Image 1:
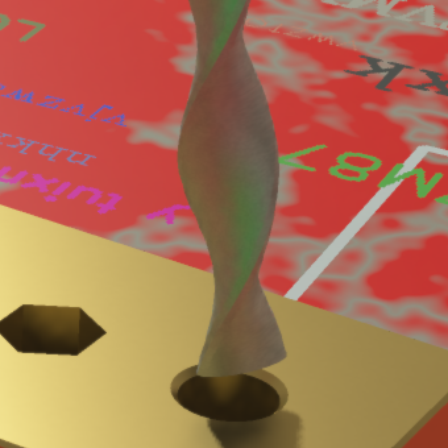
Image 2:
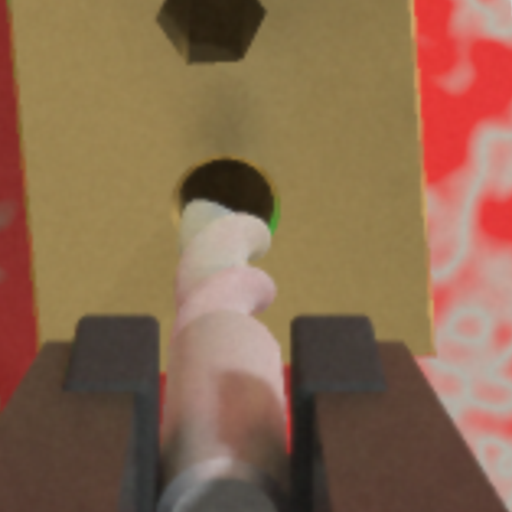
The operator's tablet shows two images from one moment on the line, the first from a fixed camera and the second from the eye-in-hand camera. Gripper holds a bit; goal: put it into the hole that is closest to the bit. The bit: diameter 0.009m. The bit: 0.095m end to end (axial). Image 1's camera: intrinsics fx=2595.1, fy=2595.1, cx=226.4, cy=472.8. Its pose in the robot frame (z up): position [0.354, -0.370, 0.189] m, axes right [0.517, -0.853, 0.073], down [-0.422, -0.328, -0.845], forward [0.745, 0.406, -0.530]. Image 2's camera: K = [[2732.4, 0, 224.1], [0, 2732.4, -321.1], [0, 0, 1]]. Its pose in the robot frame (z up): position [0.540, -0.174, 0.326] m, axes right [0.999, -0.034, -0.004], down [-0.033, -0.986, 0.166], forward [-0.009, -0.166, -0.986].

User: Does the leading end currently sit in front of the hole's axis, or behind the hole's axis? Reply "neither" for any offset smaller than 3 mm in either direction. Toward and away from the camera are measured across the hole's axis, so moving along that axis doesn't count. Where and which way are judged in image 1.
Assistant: neither

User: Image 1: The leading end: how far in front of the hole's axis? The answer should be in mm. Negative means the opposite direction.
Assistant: 0.7

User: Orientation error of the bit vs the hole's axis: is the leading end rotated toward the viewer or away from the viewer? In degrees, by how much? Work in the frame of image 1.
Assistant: toward, 5.1°

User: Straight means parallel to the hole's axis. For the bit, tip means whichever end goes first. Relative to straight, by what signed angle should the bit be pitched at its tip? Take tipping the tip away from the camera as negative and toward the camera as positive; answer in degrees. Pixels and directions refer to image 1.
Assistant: -5.1°

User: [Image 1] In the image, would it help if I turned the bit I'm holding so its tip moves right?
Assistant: No

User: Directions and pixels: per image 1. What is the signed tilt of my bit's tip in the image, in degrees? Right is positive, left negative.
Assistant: 8.1°
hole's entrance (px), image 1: [229, 391]
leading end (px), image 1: [242, 363]
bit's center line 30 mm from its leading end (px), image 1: [220, 47]
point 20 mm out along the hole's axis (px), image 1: [245, 196]
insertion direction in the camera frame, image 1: [-0.07, 0.84, 0.53]
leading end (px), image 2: [224, 230]
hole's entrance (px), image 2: [225, 207]
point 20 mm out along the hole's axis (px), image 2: [225, 284]
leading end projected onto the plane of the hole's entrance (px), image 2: [224, 218]
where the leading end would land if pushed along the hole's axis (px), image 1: [239, 395]
